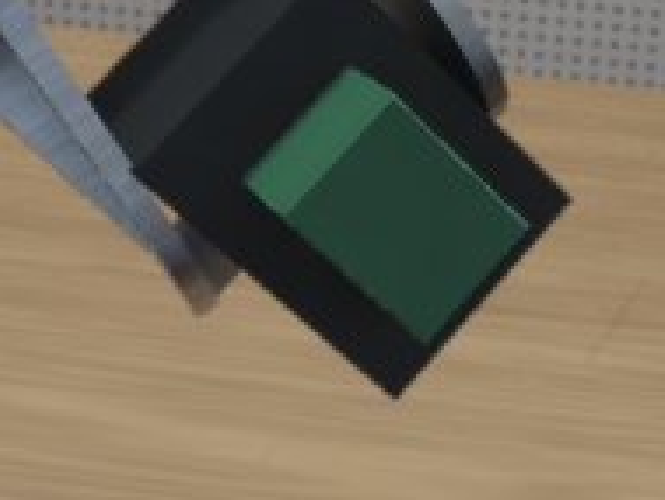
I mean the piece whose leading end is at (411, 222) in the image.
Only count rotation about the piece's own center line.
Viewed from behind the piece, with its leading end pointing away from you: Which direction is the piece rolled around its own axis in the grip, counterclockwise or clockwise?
Clockwise

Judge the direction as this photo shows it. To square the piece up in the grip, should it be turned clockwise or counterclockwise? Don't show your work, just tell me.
Clockwise

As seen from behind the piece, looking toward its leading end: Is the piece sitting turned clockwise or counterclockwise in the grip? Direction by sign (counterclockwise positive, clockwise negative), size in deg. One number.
-15.2

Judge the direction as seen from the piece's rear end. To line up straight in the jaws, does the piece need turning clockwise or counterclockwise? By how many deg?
15.2 degrees counterclockwise
